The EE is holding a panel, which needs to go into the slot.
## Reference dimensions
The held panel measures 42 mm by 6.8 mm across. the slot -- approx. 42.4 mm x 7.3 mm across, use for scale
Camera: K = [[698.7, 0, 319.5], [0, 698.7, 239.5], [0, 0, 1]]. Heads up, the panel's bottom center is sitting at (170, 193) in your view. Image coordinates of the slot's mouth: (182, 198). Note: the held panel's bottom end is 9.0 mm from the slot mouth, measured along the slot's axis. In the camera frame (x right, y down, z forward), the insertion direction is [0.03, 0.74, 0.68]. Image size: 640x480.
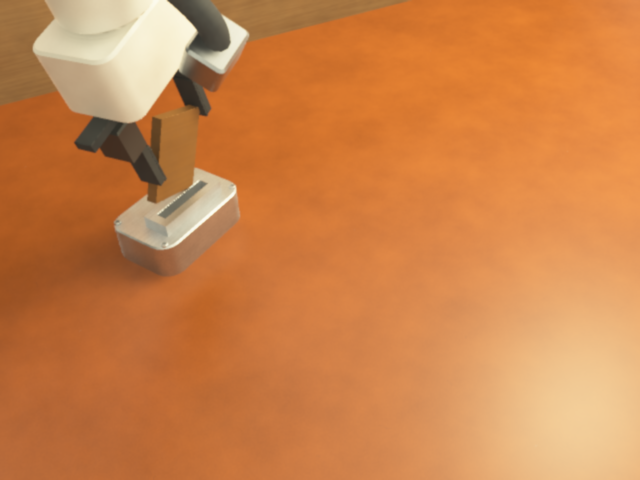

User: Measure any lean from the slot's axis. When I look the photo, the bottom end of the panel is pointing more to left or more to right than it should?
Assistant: left
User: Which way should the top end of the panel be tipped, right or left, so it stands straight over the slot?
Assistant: It should be tipped left.
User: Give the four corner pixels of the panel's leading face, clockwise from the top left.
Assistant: (147, 201), (184, 182), (192, 185), (156, 204)
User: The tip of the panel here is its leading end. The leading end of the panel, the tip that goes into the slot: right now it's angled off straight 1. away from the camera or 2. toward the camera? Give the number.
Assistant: 2
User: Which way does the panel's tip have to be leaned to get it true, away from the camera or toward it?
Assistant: Away
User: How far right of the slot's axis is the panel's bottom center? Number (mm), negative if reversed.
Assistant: -6.9
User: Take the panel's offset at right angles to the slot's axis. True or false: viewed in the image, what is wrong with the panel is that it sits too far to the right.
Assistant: False
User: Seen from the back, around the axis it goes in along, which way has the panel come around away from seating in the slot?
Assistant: Counterclockwise
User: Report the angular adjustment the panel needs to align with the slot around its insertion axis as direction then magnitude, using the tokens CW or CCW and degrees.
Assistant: CW 9
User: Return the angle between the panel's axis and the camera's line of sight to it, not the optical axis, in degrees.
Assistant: 67°
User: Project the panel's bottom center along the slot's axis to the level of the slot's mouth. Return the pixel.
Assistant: (173, 203)
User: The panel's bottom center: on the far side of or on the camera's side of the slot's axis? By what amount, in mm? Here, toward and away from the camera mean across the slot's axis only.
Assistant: camera's side, 3.4 mm
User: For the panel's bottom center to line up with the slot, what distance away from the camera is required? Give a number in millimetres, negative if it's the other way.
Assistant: 3.4
